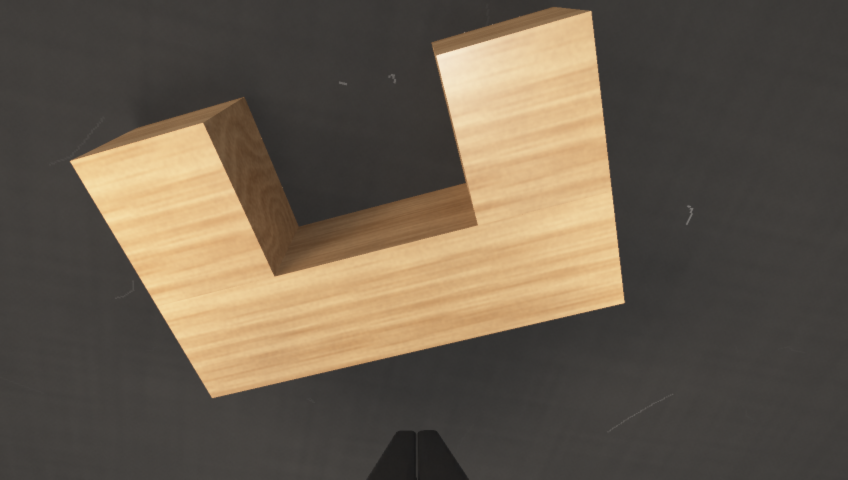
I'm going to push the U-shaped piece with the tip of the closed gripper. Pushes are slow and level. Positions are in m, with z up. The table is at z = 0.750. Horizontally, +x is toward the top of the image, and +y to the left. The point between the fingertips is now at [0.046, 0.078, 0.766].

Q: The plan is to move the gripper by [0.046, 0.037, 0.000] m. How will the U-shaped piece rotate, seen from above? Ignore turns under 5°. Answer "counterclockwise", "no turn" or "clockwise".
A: clockwise
